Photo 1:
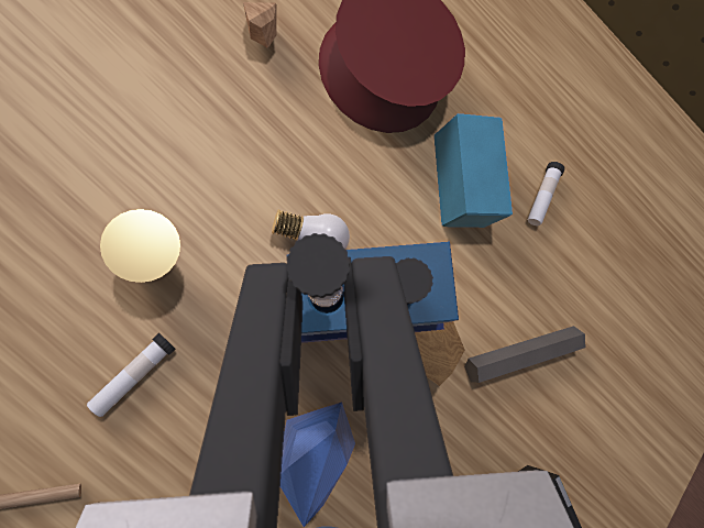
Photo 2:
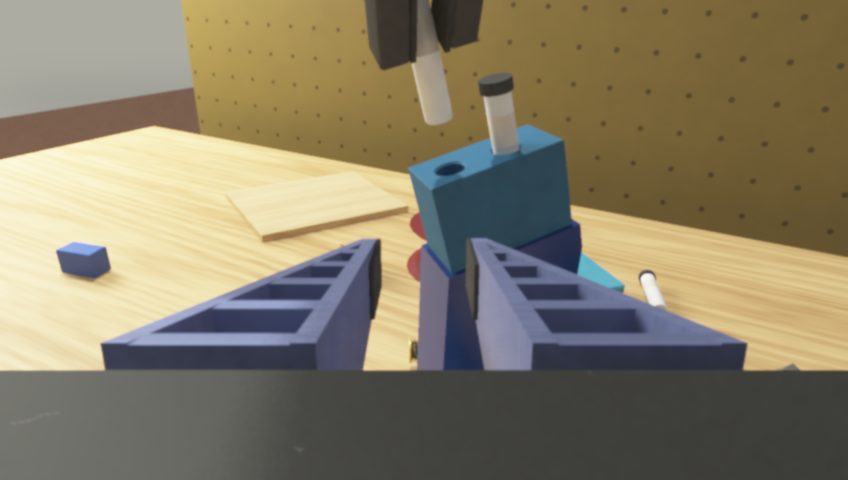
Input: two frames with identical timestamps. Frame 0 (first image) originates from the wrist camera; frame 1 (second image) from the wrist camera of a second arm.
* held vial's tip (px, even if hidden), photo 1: [325, 289]
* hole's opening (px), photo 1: [326, 295]
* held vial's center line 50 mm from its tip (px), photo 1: [318, 266]
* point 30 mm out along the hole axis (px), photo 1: [324, 287]
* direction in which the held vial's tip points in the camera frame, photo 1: [-0.02, 0.15, 0.99]
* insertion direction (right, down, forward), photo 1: [-0.02, 0.15, 0.99]
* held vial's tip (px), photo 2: [439, 120]
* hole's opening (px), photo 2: [450, 168]
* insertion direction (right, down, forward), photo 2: [0.22, 0.84, 0.49]
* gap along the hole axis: 21.2 mm
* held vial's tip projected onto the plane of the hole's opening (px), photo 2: [449, 168]
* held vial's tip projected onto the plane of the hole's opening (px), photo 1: [326, 295]
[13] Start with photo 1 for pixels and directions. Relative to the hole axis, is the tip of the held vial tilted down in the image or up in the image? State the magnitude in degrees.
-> 0°
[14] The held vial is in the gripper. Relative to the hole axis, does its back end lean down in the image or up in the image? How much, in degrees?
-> 0°
